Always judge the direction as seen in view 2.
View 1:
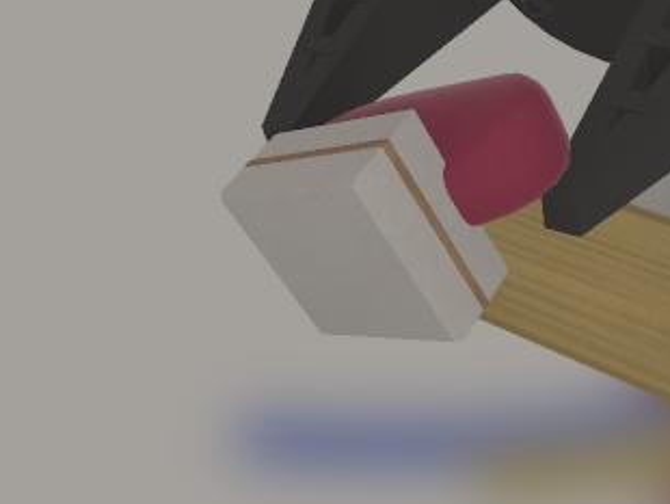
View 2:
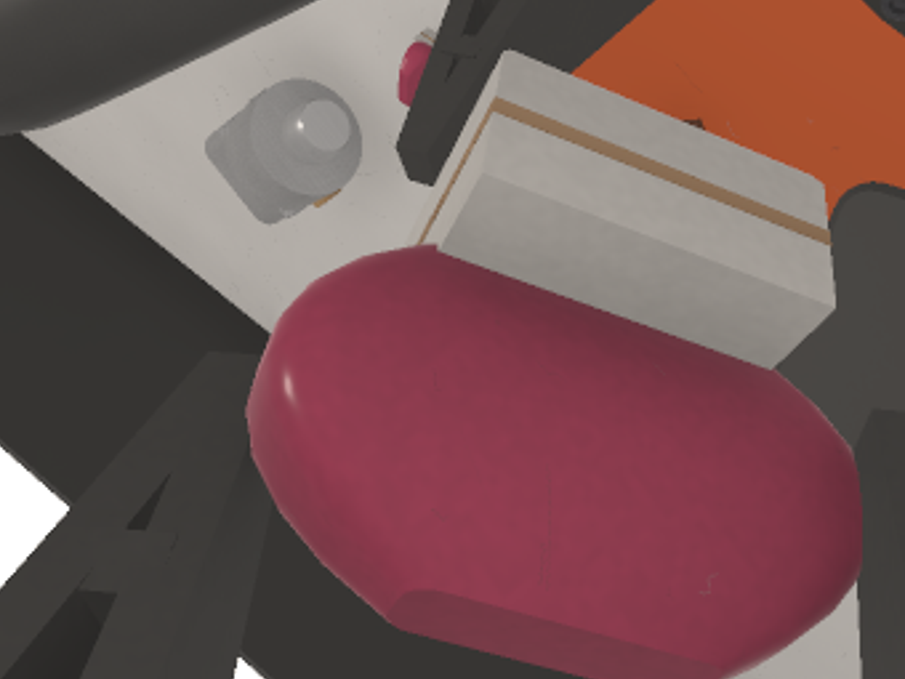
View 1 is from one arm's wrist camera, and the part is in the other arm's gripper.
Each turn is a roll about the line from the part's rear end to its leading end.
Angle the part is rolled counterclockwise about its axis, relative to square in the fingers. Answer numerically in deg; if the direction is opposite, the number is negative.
-22

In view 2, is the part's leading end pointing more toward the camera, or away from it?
away

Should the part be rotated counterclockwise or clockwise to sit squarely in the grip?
counterclockwise
